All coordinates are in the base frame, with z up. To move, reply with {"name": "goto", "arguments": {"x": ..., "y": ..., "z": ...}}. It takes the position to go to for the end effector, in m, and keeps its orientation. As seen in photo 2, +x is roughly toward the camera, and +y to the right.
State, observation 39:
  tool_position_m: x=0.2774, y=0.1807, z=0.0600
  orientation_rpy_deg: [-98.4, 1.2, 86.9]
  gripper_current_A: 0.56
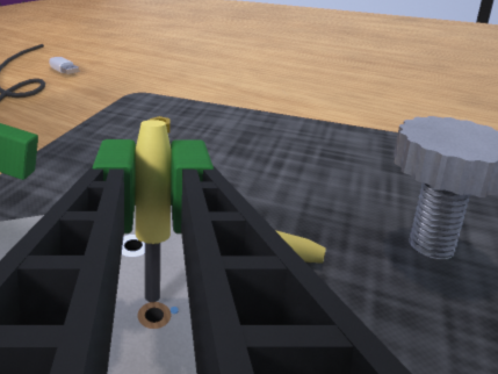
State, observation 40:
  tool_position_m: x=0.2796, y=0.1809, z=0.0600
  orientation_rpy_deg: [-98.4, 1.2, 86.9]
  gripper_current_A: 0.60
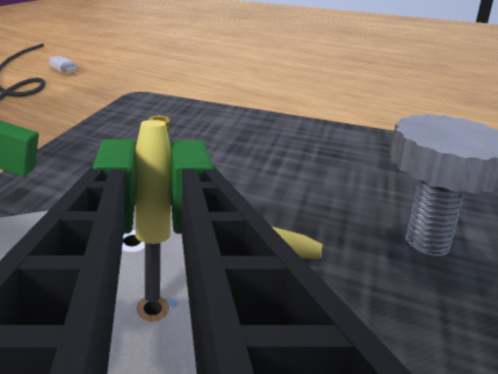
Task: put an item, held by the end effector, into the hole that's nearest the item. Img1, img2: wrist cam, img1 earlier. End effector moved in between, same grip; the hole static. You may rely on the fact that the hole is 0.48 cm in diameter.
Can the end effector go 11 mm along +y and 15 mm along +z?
{"name": "goto", "arguments": {"x": 0.2796, "y": 0.1919, "z": 0.0750}}
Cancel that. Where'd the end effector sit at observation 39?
x=0.2774, y=0.1807, z=0.0600
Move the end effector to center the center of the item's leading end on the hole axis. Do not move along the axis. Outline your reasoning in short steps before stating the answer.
Now at x=0.2796, y=0.1809, z=0.0600
Move by x=0.0006, y=0.0000, z=0.0000
x: 0.2796 + 0.0006 = 0.2802
y: 0.1809 + 0.0000 = 0.1809
z: 0.0600 + 0.0000 = 0.0600
=> {"name": "goto", "arguments": {"x": 0.2802, "y": 0.1809, "z": 0.0600}}
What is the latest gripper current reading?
0.60 A
